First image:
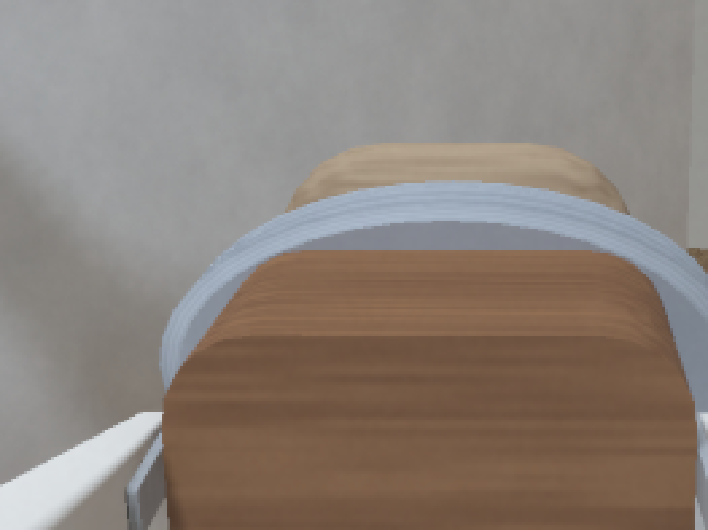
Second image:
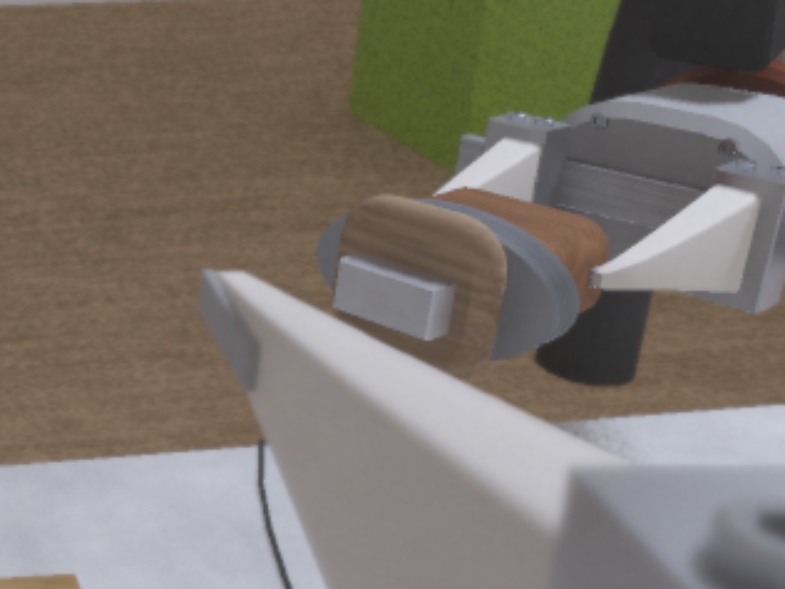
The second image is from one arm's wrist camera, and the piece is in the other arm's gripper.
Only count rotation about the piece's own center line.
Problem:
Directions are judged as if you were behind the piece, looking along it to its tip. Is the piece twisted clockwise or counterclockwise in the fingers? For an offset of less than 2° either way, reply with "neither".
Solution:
neither

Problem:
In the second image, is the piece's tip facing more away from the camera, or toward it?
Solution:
toward

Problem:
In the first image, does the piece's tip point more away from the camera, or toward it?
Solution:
away
